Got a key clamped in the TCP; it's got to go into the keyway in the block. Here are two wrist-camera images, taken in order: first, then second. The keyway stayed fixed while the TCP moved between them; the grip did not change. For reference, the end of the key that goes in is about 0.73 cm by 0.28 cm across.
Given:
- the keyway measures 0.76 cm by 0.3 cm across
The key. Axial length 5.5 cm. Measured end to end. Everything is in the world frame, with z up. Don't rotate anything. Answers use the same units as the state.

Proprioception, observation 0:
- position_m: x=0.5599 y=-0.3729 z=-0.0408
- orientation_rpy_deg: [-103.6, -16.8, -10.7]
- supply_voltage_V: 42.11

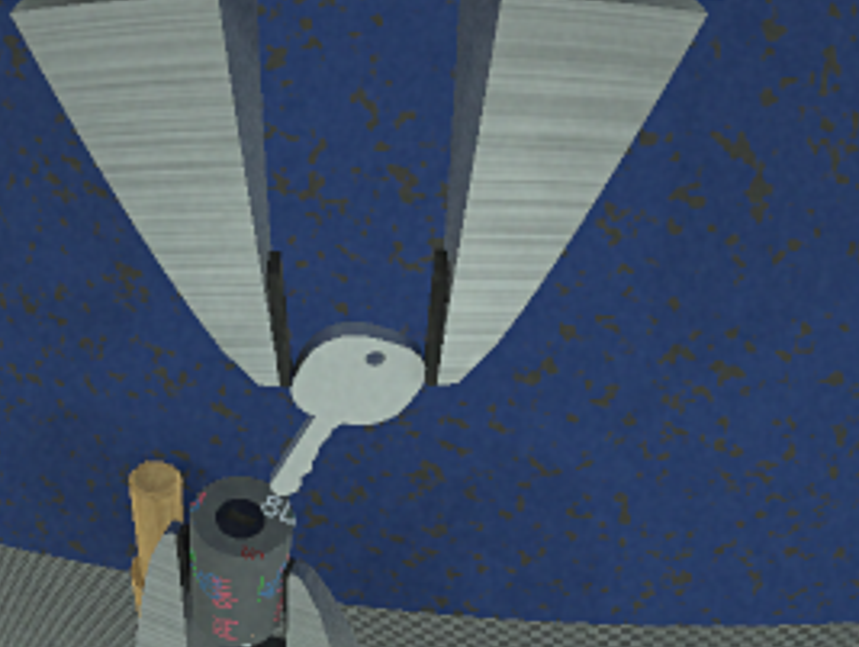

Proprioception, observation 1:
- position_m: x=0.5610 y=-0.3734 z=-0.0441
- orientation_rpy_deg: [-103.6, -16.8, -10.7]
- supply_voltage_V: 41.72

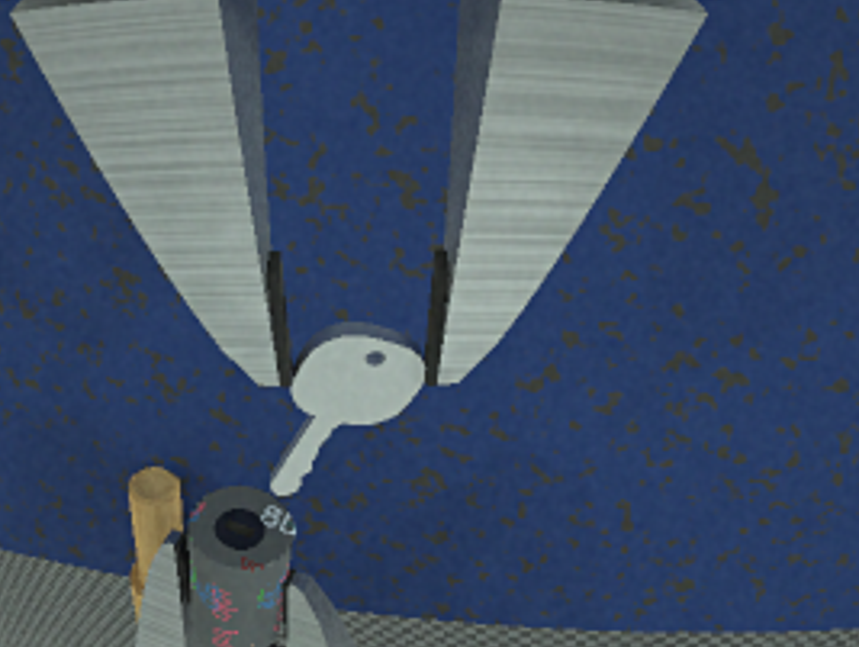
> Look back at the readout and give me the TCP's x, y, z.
x=0.5610 y=-0.3734 z=-0.0441
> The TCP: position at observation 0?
x=0.5599 y=-0.3729 z=-0.0408
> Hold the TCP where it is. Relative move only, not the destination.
x=0.0000 y=0.0000 z=0.0000
